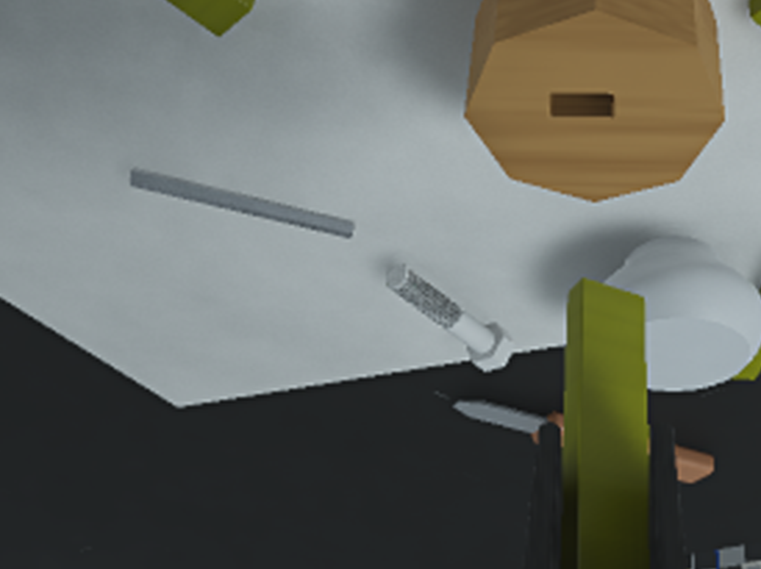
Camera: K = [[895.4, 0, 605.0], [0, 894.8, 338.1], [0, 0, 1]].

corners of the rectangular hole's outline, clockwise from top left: [548, 94], [613, 95], [612, 118], [549, 117]
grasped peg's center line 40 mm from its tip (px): [605, 543]
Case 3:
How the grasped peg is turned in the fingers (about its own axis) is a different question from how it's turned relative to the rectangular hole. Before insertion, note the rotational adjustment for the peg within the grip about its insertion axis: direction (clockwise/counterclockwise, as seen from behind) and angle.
Counterclockwise, 29.1°
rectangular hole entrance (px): [581, 106]
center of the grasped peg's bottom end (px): [606, 295]
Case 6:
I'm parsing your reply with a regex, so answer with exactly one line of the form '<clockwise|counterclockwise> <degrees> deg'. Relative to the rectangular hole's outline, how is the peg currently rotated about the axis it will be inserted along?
clockwise 28.4 deg
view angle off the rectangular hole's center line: 44.5°
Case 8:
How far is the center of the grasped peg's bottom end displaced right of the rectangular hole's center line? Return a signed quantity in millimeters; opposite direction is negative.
5
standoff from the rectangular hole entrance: 41 mm
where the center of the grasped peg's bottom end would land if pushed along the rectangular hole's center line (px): [607, 106]
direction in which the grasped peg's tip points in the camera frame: [0.00, -0.86, 0.52]
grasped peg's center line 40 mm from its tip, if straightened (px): [605, 543]
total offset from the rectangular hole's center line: 5 mm
